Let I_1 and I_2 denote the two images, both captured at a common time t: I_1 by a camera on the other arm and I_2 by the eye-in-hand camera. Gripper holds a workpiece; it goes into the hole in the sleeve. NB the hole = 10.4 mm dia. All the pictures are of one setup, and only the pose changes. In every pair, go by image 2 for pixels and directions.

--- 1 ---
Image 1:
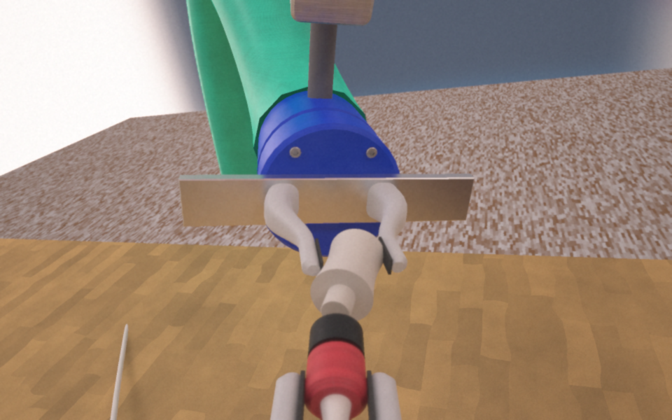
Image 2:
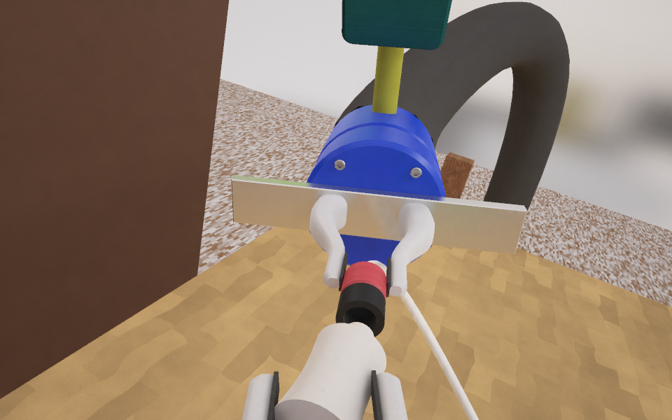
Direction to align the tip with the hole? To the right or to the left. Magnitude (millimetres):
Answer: Left, 0.4 mm
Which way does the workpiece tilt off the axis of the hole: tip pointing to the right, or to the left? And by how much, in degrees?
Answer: Right, 13 degrees
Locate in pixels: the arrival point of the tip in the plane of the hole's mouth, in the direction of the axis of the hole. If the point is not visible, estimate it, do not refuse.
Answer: (361, 317)
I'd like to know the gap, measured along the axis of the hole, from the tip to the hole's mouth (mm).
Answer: 7.7 mm

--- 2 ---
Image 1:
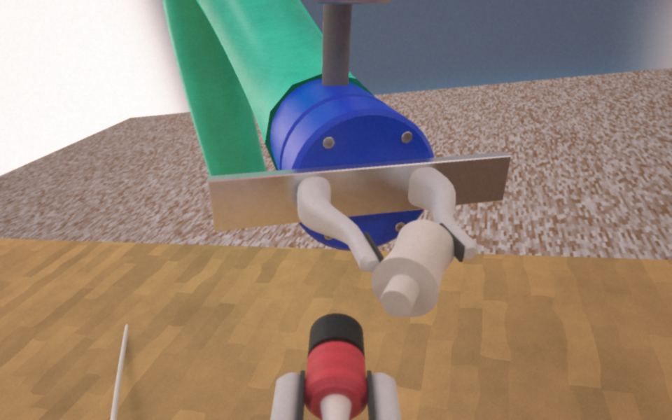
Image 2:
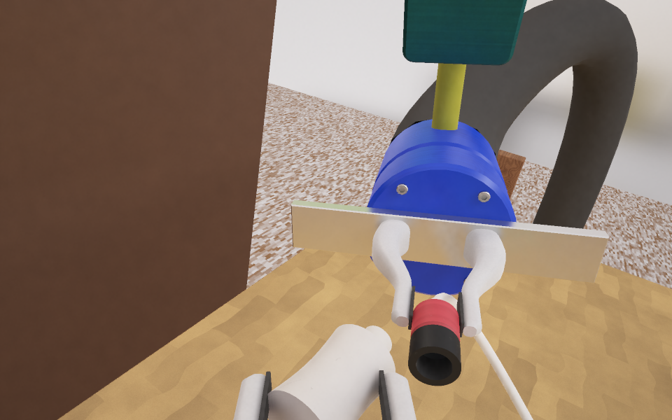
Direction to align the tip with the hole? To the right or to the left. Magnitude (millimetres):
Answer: Right, 16.5 mm
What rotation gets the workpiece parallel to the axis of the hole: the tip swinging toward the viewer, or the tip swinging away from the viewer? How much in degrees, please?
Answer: Away, 1 degree
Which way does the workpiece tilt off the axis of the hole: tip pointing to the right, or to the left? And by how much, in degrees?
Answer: Right, 23 degrees
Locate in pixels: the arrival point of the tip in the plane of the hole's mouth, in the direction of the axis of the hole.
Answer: (379, 333)
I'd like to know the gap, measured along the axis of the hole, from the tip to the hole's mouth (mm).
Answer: 2.2 mm
